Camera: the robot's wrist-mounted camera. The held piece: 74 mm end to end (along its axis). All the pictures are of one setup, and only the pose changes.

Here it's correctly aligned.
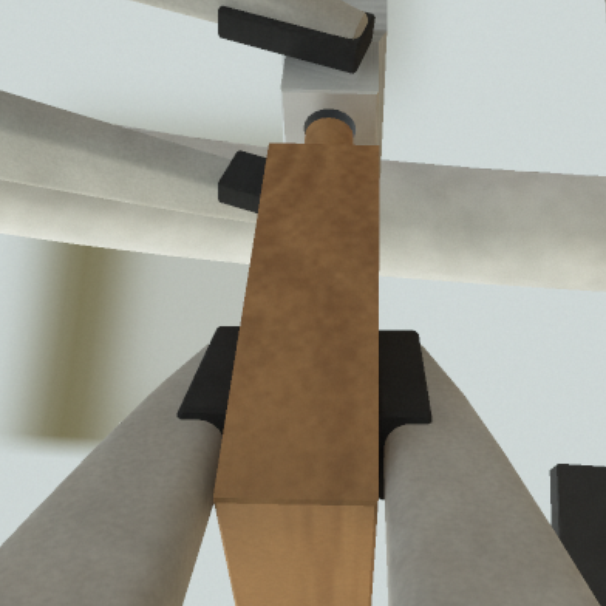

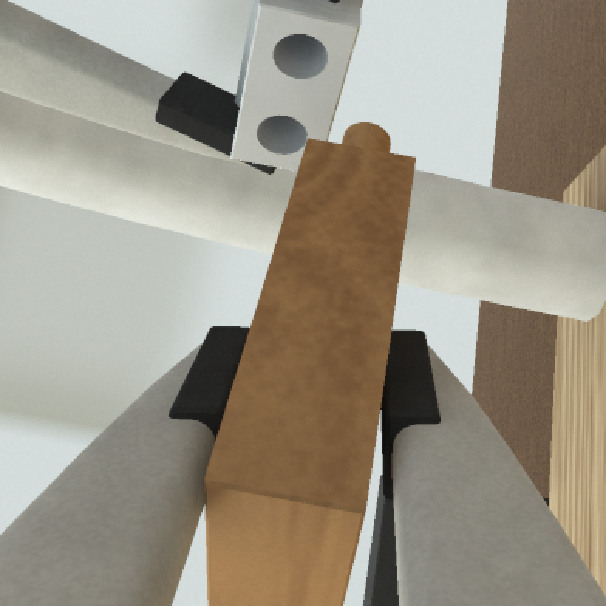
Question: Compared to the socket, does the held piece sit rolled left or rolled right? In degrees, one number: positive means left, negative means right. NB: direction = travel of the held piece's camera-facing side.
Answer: +7
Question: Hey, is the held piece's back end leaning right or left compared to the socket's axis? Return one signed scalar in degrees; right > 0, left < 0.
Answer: -7
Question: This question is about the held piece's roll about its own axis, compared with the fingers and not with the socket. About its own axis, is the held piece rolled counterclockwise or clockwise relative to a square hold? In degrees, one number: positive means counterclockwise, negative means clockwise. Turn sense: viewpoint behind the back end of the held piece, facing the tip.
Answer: -5
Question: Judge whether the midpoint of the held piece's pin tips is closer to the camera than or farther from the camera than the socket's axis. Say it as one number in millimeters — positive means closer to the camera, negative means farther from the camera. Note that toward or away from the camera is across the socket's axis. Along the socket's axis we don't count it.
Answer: -14
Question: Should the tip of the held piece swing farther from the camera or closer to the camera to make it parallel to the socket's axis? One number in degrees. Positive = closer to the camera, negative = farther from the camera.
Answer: 0
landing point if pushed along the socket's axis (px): (362, 159)
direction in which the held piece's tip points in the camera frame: [0.13, -0.64, 0.76]
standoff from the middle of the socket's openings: 5 mm

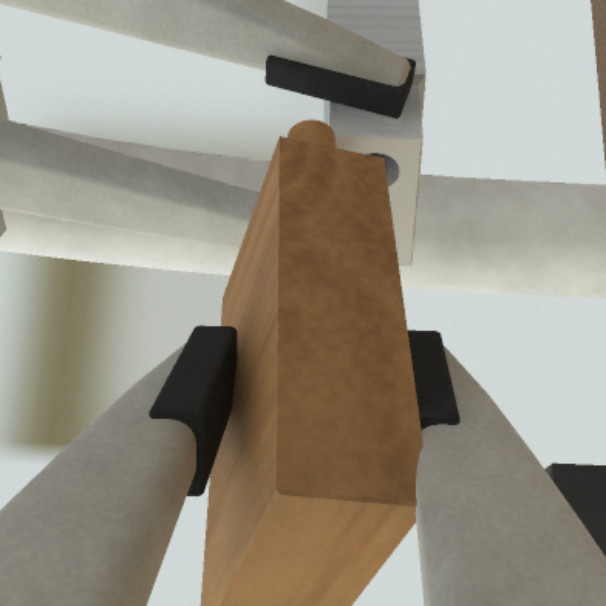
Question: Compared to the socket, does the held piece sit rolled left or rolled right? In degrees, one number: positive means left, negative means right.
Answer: -18
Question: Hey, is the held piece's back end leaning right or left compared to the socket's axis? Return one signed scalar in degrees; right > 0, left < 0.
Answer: +4
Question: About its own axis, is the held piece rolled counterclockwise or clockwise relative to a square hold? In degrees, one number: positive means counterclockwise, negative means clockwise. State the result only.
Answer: -18
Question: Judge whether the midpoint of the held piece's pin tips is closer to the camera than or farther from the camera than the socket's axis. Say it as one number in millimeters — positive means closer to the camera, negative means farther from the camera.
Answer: +9
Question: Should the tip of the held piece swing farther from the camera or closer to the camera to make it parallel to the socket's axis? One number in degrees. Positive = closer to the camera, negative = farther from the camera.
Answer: 0
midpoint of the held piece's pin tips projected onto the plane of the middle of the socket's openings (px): (297, 170)
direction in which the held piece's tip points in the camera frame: [-0.08, -0.65, 0.76]
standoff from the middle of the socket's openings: 1 mm

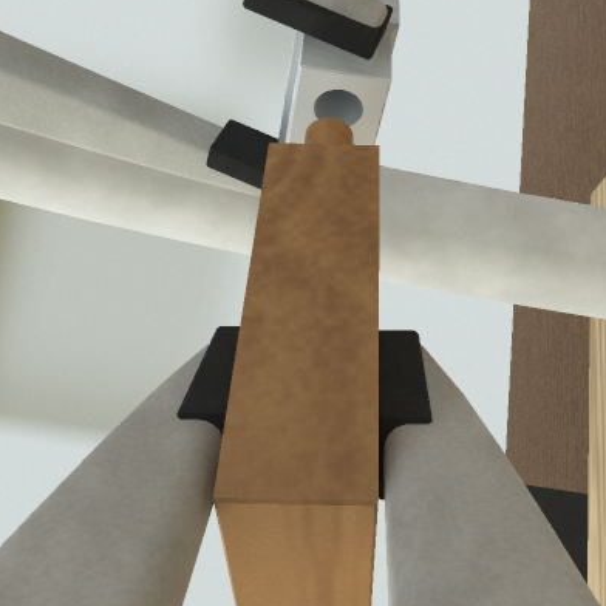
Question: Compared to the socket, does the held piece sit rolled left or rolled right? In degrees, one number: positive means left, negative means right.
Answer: +10
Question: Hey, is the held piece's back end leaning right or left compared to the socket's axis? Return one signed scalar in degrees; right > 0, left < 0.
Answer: 0
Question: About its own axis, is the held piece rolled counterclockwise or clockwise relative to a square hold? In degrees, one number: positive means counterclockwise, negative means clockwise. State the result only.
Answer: 0
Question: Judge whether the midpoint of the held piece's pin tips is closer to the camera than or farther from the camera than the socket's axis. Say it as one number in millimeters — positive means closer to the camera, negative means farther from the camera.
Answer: +2
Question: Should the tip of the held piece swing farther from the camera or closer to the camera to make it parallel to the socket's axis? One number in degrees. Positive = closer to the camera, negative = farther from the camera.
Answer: 0
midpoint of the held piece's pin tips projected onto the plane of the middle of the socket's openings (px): (332, 137)
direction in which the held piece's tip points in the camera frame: [0.00, -0.65, 0.76]
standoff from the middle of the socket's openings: 10 mm
